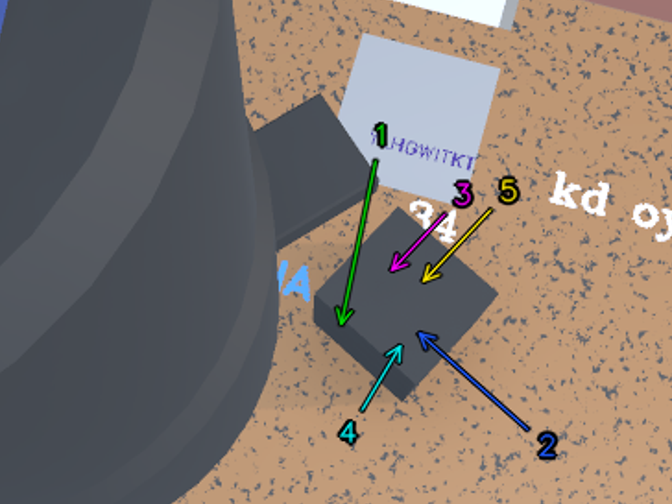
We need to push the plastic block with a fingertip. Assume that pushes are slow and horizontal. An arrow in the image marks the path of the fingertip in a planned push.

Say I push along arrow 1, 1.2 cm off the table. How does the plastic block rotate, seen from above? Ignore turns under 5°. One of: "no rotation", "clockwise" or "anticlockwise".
anticlockwise
